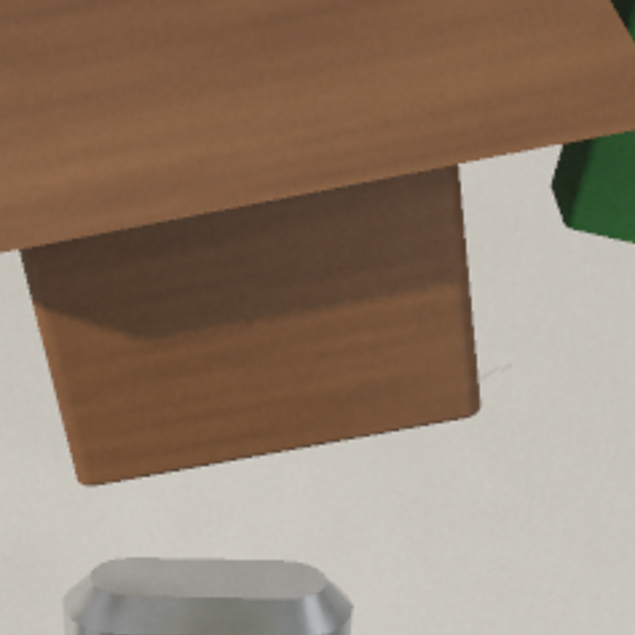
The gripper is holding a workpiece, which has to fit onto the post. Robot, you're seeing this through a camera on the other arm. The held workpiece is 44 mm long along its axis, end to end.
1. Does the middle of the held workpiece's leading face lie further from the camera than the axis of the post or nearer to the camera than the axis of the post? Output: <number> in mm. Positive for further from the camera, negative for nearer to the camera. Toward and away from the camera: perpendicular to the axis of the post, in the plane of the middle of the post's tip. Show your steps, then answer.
Leading end at (272, 411), post at (208, 577)
Gap along the axis ≈ 10.3 mm
Pushed straight on, it lands at (267, 548)
Its miss has a component of 31.3 px further from the camera
Scale that way ≈ 6.09 px/mm
Offset = 31.3 / 6.09 = 5.1 mm
Answer: 5.1
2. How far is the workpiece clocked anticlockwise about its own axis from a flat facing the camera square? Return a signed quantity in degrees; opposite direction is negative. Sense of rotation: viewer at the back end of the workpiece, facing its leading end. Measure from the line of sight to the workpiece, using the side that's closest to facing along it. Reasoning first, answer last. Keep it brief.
Across its leading end, its midline runs from (83, 446) to (465, 375)
Square to the camera, that would run from (83, 447) to (464, 375)
So it's rolled about 1° clockwise
Answer: -1
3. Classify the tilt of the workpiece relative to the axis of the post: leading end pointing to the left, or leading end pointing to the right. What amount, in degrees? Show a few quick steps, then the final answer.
Leading end at (272, 411)
20 mm back along its center line: (219, 101)
If it were straight, that would be at (285, 96)
The difference has a component of 65.5 px to the left
At about 16.18 px/mm, that's 65.5 / 16.18 = 4.0 mm
Its back end leans asin(4.0 / 20) = 12° that way, so its leading end points to the right
Answer: Right, 12 deg
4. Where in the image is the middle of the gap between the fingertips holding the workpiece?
(164, 115)
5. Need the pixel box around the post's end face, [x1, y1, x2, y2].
[91, 557, 325, 598]
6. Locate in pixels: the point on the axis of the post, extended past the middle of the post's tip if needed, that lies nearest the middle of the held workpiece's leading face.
(210, 437)
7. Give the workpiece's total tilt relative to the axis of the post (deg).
12 deg
